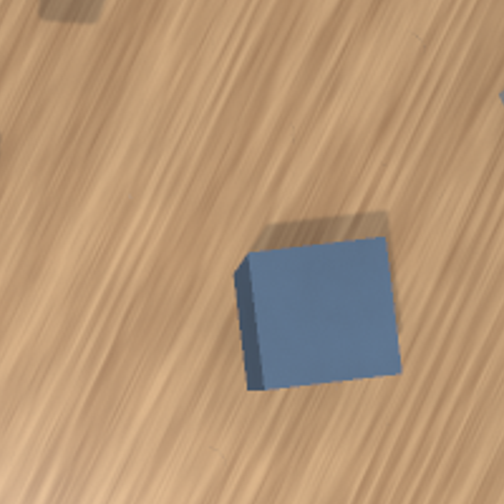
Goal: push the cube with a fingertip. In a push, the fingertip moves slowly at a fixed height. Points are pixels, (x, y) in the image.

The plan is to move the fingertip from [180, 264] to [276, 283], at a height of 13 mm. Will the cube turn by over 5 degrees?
Yes
